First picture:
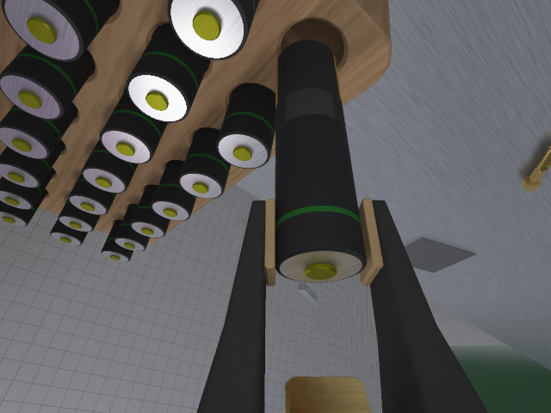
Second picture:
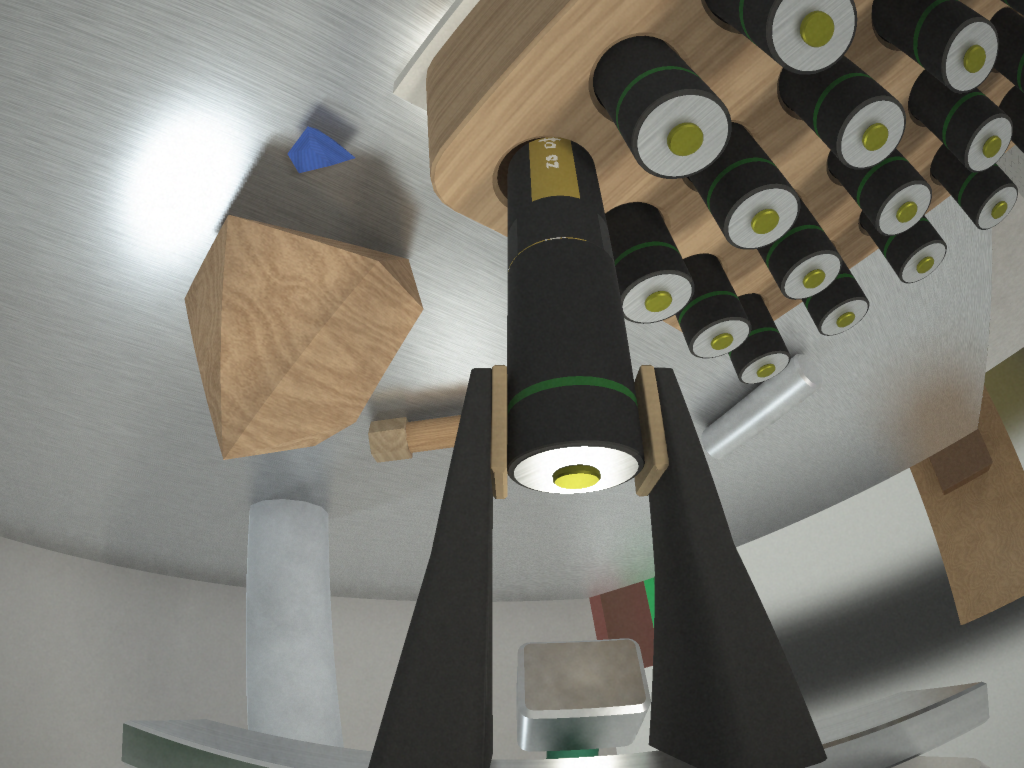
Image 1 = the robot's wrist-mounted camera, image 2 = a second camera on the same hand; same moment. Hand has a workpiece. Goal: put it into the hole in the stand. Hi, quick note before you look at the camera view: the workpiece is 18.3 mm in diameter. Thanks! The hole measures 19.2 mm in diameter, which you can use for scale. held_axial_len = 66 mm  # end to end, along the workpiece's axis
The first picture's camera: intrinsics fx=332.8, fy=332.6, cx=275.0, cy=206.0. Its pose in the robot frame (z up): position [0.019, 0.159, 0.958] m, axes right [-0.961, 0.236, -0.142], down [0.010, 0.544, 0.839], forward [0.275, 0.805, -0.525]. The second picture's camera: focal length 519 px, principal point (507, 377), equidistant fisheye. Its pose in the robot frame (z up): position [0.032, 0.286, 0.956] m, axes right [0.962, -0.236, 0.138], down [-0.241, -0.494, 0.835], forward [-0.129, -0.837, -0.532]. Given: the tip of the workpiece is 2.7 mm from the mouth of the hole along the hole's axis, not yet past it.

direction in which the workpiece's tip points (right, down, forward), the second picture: [0.00, -0.85, 0.53]
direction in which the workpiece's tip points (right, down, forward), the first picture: [0.00, -0.85, 0.53]
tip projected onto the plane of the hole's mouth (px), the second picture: (549, 165)
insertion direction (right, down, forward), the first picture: [0.14, -0.84, 0.53]
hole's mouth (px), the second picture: (542, 177)

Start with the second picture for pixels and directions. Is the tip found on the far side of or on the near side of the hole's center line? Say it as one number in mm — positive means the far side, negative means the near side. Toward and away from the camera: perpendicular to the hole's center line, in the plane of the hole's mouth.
-2.5

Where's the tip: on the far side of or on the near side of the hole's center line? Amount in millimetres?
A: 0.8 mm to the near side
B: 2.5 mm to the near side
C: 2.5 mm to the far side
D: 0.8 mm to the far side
B
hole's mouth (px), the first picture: (311, 53)
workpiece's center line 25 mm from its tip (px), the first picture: (309, 126)
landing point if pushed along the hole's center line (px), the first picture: (306, 62)
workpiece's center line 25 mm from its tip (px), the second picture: (559, 255)
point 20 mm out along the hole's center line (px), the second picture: (561, 238)
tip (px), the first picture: (305, 67)

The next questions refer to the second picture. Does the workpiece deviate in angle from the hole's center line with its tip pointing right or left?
right

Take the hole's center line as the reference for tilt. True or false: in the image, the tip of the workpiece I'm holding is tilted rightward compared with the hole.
True
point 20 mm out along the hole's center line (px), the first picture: (305, 97)

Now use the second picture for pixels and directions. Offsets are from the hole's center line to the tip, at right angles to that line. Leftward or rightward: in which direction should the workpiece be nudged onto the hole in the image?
Leftward

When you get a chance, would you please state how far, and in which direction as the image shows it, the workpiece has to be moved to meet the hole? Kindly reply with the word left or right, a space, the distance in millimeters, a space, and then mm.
left 2.3 mm
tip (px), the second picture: (551, 172)
